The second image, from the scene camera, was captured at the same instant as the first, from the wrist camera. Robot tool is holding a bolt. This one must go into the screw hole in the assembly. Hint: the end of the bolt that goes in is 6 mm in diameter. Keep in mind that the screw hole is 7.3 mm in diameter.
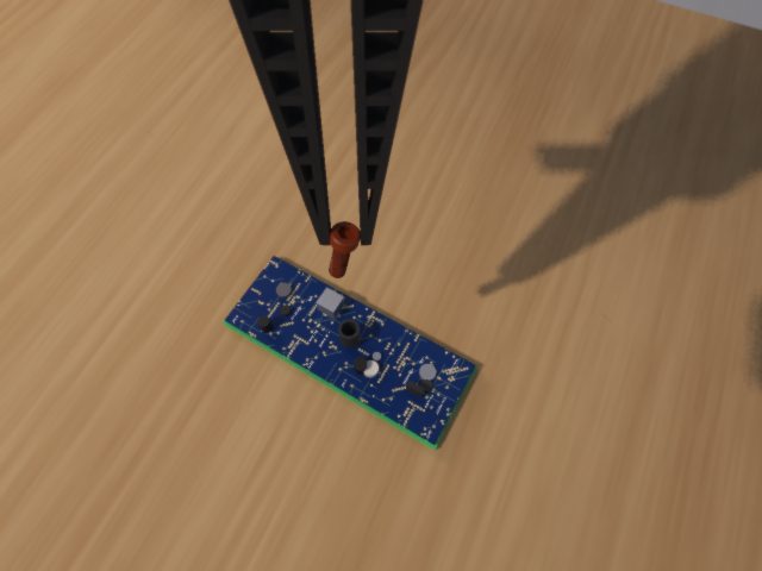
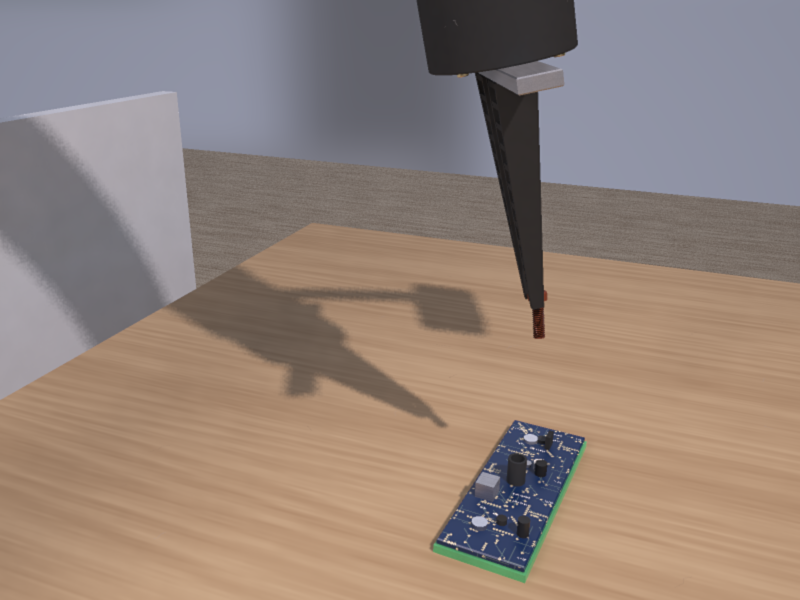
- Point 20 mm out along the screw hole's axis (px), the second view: [520, 425]
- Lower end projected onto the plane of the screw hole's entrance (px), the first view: [347, 339]
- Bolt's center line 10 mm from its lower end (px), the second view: [538, 317]
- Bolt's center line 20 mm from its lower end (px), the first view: [344, 238]
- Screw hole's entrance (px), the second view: [517, 458]

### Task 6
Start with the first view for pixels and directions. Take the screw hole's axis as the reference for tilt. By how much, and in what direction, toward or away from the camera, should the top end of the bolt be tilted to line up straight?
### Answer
3° toward the camera
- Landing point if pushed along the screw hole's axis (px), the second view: [527, 458]

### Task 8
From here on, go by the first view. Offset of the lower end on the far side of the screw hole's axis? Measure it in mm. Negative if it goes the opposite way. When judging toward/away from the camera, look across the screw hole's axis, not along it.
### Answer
-5.2

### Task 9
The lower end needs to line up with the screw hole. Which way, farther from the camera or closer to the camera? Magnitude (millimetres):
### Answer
Farther, 5.2 mm
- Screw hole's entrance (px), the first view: [348, 328]

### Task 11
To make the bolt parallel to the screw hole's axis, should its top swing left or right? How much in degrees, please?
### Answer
Left, 11°

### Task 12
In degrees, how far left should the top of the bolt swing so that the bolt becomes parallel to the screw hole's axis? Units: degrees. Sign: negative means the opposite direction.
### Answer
11
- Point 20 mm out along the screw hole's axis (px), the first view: [346, 312]
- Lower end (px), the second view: [539, 337]
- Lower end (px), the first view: [337, 271]
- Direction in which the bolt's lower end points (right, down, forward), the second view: [0.08, 0.97, 0.21]
